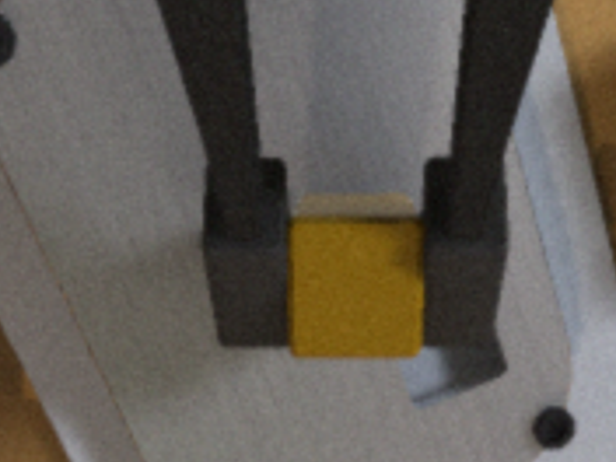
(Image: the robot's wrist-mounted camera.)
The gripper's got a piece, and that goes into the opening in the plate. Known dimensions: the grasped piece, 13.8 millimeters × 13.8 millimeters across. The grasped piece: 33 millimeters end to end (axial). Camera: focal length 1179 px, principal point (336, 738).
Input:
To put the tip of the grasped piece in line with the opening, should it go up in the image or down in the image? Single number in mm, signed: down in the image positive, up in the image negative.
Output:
13
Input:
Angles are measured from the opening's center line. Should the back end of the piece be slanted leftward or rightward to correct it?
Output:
It should be slanted rightward.
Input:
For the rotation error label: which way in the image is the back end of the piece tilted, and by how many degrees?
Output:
Left, 7°
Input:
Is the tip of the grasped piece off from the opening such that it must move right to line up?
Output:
yes
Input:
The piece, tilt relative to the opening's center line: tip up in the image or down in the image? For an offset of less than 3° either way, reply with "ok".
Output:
ok
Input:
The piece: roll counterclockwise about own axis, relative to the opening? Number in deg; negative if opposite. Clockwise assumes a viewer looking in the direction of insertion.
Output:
-21
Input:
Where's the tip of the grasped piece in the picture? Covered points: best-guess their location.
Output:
(355, 253)
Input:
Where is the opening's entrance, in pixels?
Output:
(447, 344)
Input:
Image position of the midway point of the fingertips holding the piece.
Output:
(355, 304)
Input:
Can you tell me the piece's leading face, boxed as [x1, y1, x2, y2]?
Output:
[304, 199, 405, 305]
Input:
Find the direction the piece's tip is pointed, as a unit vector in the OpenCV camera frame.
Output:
[0.01, -0.47, 0.88]
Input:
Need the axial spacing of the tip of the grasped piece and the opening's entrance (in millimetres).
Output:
6 mm
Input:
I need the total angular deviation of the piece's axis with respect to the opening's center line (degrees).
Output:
8°
